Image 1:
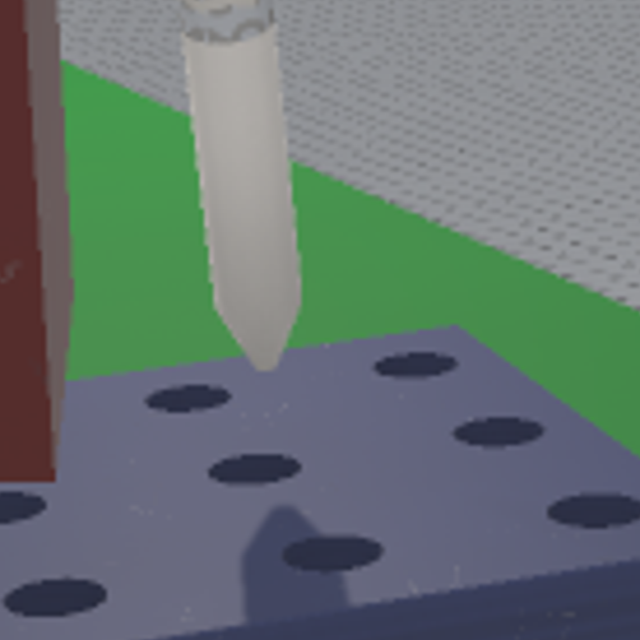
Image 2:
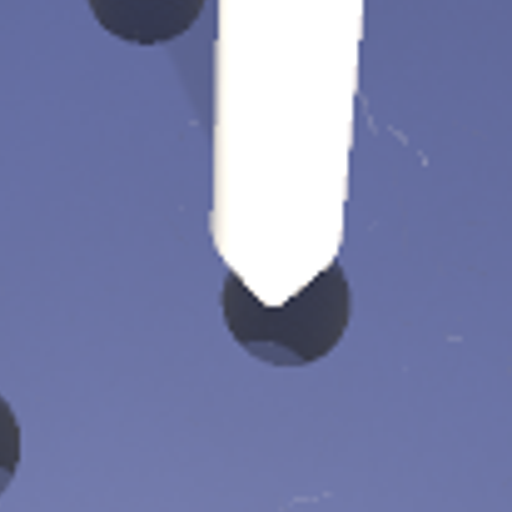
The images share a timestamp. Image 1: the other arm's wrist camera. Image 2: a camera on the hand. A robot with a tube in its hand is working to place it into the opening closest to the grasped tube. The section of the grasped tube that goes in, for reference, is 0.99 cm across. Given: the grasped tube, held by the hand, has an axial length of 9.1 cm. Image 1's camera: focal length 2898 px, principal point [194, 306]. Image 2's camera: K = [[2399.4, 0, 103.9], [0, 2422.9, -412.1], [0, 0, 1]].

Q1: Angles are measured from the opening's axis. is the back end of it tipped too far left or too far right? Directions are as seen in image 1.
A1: left
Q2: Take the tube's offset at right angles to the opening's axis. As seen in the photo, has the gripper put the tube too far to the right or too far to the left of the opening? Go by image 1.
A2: It has put it too far to the right.
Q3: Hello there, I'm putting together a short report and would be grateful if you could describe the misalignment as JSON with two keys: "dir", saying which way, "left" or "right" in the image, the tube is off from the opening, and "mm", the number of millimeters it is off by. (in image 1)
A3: {"dir": "right", "mm": 2}
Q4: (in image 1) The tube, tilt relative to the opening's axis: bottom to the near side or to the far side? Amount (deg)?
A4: Far side, 19°
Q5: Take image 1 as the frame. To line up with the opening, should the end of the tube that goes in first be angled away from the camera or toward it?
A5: toward
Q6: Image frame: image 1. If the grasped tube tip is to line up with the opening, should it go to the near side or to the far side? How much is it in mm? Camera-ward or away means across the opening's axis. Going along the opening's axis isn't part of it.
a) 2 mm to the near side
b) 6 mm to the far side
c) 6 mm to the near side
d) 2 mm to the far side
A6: a
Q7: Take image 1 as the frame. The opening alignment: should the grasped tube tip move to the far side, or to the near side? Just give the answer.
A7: Near side
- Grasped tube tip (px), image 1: [265, 365]
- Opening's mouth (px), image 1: [254, 469]
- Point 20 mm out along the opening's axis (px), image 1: [242, 301]
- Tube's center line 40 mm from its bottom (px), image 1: [231, 61]
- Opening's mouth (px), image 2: [286, 300]
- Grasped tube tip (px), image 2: [272, 291]
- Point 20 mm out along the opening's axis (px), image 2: [301, 238]
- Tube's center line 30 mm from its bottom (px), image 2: [286, 56]
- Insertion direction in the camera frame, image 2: [0.01, 0.49, 0.87]
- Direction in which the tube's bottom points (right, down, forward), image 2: [0.01, 0.75, 0.67]
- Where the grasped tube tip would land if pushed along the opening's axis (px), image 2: [265, 325]
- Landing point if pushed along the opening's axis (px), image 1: [272, 463]
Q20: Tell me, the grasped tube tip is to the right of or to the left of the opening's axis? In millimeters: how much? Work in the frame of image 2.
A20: Left, 2 mm
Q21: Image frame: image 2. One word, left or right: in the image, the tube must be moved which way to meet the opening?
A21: right
